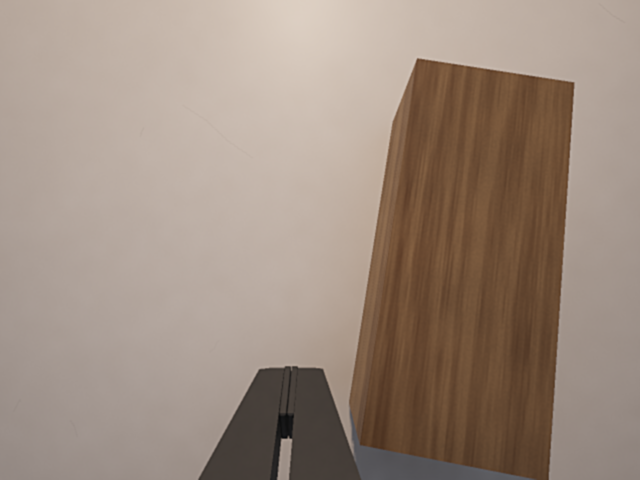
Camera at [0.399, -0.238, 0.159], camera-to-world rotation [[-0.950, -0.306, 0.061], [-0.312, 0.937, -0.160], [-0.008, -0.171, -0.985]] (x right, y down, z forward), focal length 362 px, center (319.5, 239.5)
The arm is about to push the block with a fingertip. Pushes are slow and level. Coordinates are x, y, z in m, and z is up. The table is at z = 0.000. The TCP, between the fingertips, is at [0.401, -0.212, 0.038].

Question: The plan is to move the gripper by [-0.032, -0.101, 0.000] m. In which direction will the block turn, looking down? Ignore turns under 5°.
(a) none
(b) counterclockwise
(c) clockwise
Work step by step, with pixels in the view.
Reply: The push goes from [292, 377] to [467, 127].
In the view, it goes mostly up.
The center of mass is at [451, 257]. Projected to the push's height, it's at [466, 251].
The push's line passes left of the center of mass.
Pushing up, left of the center of mass, turns it clockwise.
Answer: c
